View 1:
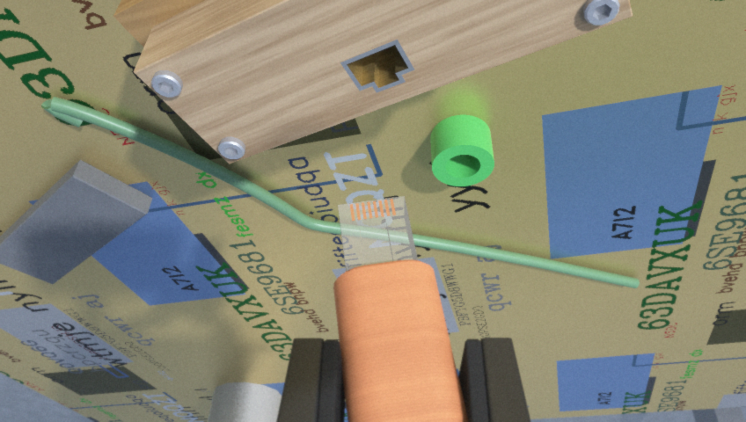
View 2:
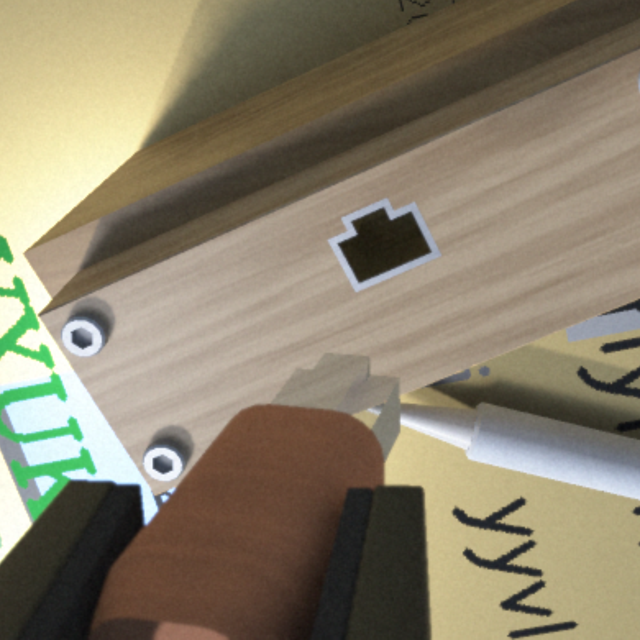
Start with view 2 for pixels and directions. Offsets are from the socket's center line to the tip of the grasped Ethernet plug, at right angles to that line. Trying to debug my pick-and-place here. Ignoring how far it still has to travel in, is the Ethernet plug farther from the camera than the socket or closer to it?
Farther

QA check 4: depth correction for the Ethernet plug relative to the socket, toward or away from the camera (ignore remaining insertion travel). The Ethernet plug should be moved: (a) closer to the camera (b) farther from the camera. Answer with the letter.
a

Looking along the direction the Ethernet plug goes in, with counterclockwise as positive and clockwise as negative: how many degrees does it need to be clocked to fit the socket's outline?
25°

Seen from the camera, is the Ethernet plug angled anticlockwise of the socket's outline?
No

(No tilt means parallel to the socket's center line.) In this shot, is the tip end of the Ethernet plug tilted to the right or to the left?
It's tilted to the right.

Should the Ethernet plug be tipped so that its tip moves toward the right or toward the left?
Its tip should move toward the left.

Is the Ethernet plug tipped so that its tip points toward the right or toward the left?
Its tip points toward the right.
